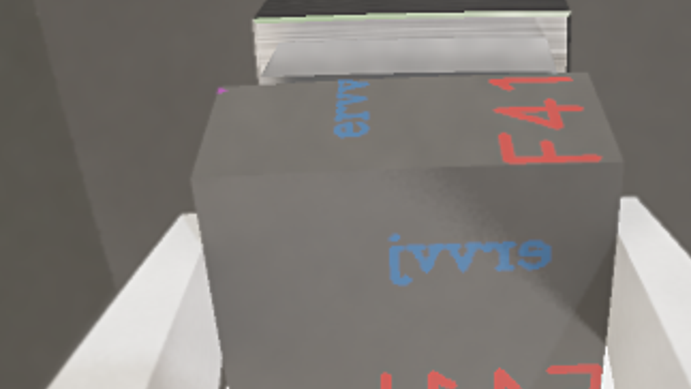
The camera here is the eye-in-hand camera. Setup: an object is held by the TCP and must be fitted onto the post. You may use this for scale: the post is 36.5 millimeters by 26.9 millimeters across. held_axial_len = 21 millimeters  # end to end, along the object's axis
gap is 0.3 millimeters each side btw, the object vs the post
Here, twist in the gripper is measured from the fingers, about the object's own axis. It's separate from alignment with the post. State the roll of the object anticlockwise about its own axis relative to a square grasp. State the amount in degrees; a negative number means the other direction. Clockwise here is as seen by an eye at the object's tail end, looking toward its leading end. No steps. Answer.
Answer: 0
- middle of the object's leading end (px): [408, 198]
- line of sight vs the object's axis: 31°
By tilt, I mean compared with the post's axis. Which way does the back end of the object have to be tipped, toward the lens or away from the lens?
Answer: Toward the lens
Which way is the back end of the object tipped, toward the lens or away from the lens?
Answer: Away from the lens
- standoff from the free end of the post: 7.5 mm
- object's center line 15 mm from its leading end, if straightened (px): [402, 255]
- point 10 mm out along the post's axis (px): [407, 206]
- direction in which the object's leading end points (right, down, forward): [0.02, -0.60, 0.80]
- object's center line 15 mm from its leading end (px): [411, 269]
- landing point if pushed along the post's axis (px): [410, 173]
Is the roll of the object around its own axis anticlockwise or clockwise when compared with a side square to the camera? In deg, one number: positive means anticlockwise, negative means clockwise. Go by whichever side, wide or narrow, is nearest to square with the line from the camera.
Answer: 0
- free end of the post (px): [410, 173]
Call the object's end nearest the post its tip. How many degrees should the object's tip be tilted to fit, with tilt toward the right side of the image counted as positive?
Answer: 4°
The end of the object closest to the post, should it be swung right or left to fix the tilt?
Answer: It should be swung right.
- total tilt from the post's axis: 8°
